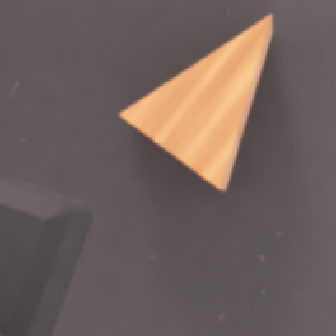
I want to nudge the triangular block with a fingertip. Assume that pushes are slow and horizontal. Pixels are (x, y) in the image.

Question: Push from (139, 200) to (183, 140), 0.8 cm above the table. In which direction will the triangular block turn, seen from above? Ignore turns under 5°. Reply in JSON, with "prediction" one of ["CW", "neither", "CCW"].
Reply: {"prediction": "neither"}
